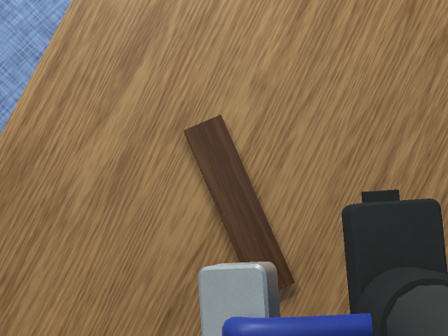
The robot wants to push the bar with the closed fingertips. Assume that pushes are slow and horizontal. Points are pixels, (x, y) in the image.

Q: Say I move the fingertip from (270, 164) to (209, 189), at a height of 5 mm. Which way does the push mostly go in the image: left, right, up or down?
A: left

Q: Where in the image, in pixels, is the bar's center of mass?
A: (238, 205)

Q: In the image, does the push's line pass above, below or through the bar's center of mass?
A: Above it

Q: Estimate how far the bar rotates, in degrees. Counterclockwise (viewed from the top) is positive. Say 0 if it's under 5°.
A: 31
